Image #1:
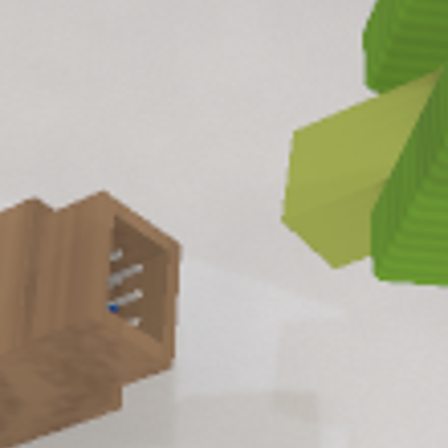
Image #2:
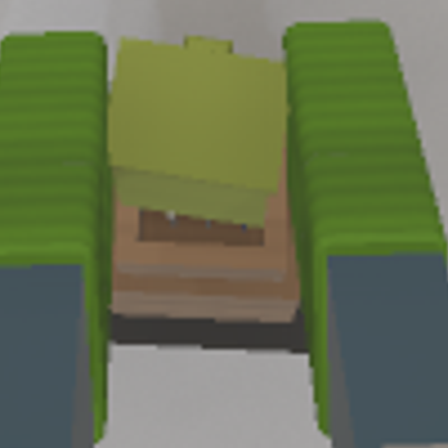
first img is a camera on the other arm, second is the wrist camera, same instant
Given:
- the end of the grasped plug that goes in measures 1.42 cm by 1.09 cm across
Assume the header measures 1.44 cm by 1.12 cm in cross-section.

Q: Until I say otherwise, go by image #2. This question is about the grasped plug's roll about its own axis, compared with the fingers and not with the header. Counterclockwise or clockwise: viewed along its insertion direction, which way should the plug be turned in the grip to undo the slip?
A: It should be turned counterclockwise in the grip.
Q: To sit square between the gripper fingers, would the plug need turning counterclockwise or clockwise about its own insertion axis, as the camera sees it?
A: Counterclockwise
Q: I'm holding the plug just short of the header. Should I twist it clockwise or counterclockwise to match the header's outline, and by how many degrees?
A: Counterclockwise, 7 degrees.
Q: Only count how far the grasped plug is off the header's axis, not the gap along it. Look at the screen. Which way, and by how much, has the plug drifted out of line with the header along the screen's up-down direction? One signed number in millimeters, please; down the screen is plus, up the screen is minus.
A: +2 mm
